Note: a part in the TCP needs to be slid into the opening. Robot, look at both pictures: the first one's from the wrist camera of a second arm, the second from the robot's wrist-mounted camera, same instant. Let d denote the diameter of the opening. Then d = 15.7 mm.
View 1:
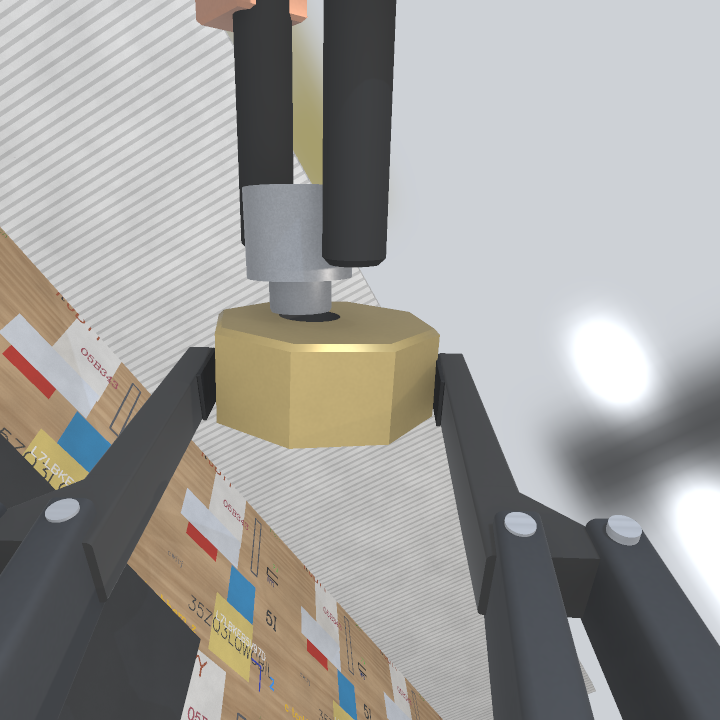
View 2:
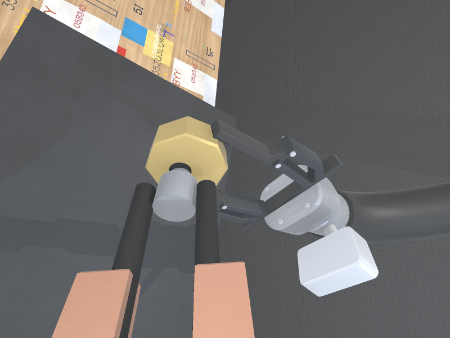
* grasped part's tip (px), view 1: (301, 310)
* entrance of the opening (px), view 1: (309, 315)
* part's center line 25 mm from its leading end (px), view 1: (297, 207)
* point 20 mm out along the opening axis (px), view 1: (312, 235)
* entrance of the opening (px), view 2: (180, 171)
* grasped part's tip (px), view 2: (180, 175)
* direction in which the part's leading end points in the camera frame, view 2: [0.00, -0.68, 0.73]
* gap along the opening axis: 1.6 mm
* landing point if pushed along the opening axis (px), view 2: (180, 173)
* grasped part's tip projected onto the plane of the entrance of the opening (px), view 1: (300, 316)
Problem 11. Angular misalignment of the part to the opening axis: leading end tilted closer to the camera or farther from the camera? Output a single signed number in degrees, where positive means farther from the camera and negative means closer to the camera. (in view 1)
-2.4
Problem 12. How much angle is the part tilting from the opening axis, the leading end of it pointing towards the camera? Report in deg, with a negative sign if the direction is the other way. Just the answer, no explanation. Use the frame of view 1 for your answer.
2.4
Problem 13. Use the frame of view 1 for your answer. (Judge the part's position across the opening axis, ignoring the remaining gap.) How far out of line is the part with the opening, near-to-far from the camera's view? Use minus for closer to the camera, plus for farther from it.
-1.6 mm
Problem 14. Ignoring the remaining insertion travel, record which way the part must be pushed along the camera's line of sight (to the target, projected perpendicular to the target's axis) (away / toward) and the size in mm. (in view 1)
Away, 1.6 mm
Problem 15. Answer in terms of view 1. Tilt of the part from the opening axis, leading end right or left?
right
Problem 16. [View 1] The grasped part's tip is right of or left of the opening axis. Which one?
left
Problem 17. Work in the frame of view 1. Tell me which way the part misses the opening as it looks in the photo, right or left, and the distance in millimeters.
Left, 2.2 millimeters
